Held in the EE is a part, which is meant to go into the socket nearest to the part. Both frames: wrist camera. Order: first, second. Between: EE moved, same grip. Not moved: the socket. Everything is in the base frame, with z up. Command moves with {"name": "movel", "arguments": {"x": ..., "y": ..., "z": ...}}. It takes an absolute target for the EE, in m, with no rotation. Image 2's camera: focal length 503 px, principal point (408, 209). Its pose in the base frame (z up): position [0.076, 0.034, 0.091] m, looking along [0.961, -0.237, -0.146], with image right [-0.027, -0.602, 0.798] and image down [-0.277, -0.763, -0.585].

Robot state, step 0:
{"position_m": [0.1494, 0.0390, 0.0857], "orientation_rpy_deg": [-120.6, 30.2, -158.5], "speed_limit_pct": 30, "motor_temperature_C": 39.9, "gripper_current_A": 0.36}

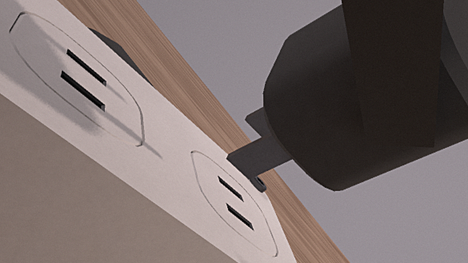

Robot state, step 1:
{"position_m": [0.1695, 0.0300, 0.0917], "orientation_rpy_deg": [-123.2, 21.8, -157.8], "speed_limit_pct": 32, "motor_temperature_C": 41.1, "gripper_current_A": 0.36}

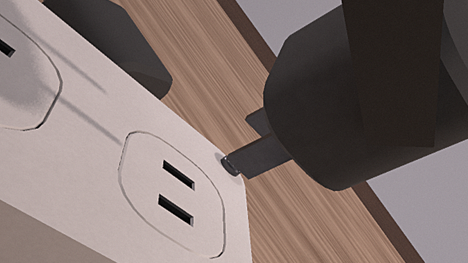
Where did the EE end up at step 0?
[0.1494, 0.0390, 0.0857]
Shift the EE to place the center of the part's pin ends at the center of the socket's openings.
{"name": "movel", "arguments": {"x": 0.1653, "y": 0.0313, "z": 0.0758}}
